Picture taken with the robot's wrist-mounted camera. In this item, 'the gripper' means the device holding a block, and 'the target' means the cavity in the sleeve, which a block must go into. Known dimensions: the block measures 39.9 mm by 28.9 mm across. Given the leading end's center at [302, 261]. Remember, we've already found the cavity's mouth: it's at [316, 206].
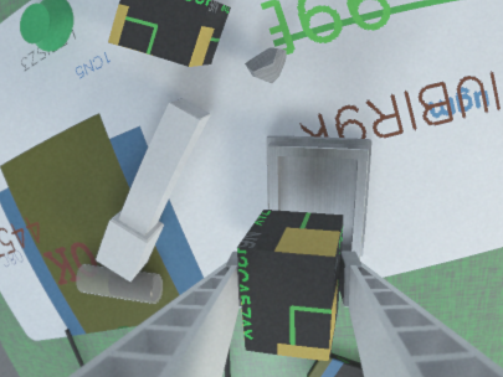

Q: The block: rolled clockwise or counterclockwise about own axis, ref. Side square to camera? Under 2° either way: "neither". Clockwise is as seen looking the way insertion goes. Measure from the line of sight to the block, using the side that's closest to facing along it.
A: counterclockwise

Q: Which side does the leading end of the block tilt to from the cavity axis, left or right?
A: right

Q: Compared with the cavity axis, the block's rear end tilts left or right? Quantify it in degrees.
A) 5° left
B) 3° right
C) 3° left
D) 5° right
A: A

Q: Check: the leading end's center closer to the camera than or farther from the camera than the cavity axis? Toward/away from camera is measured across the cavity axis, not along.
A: farther

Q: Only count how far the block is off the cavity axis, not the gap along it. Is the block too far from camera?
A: Yes

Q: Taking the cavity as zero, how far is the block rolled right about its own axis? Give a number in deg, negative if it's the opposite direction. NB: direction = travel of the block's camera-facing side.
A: -1
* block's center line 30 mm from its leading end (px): [286, 306]
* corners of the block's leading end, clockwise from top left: [263, 209], [343, 214], [338, 308], [267, 301]
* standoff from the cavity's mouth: 43.2 mm
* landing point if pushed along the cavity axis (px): [309, 216]
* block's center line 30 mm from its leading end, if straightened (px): [295, 307]
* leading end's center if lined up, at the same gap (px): [310, 248]
